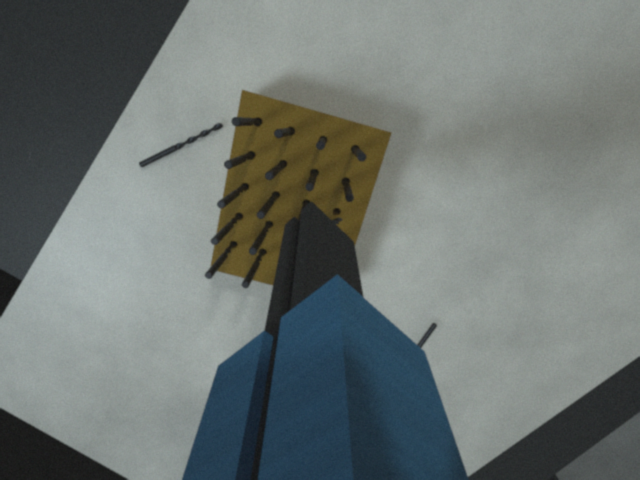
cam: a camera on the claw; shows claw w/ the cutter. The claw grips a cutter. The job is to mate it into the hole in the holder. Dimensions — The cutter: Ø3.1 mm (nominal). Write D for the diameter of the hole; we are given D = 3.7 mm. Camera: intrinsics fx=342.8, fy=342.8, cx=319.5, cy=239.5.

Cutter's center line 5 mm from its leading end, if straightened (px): (339, 223)

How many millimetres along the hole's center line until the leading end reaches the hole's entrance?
Unclear from nearly end-on: about 0 to 15 mm. A side view would settle it.
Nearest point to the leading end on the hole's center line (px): (337, 217)
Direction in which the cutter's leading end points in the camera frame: [0.29, -0.18, 0.94]
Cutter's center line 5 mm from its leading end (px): (336, 221)

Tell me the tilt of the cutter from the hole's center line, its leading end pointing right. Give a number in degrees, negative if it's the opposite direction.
15

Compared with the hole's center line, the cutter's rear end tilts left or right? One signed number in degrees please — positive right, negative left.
-15

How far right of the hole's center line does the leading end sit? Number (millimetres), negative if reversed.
1.0

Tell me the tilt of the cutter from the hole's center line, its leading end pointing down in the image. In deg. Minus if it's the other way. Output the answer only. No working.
8

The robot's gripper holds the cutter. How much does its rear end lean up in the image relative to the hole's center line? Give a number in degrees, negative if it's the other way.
8
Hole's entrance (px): (336, 211)

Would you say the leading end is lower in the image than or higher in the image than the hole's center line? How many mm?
1.4 mm lower

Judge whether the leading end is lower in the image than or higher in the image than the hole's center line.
Lower
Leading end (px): (339, 220)
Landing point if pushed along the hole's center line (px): (338, 214)
